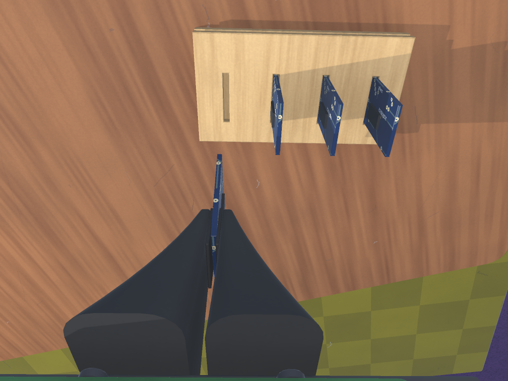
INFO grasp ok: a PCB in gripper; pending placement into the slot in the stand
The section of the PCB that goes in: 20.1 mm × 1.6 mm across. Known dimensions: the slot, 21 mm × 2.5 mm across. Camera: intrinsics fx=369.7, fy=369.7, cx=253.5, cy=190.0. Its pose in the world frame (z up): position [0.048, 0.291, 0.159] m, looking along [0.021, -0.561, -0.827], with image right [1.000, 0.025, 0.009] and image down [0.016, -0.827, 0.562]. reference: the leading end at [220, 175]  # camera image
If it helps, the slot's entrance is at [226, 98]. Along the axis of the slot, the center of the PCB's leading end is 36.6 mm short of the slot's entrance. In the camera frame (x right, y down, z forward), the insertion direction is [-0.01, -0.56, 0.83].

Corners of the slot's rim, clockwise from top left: [222, 73], [229, 73], [229, 122], [223, 121]
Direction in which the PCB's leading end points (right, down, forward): [-0.02, -0.69, 0.72]
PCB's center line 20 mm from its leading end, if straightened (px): [216, 209]
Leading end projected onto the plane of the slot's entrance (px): [226, 132]
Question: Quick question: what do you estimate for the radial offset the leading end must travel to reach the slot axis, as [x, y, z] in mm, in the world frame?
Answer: [0.3, 15.2, 0.0]
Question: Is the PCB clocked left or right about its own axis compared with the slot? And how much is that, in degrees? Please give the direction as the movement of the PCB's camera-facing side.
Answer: 0.0°
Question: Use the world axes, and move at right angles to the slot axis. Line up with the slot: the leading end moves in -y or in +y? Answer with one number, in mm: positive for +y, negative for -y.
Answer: 15
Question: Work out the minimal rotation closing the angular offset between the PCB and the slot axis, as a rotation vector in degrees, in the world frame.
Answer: [-9, -1, 0]
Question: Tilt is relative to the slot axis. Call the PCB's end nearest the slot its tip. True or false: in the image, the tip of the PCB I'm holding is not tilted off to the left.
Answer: False
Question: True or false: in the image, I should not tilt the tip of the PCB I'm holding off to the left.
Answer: True
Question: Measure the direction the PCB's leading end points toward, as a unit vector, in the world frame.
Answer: [-0.02, 0.16, -0.99]
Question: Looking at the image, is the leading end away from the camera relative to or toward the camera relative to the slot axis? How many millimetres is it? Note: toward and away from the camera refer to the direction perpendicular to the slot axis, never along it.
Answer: Away, 15 mm
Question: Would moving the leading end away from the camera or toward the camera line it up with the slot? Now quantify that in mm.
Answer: Toward, 15 mm
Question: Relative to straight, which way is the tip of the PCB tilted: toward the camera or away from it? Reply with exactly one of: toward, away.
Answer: toward
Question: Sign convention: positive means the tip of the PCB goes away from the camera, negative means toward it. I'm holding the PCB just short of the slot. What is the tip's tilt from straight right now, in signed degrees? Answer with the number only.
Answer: -9.3
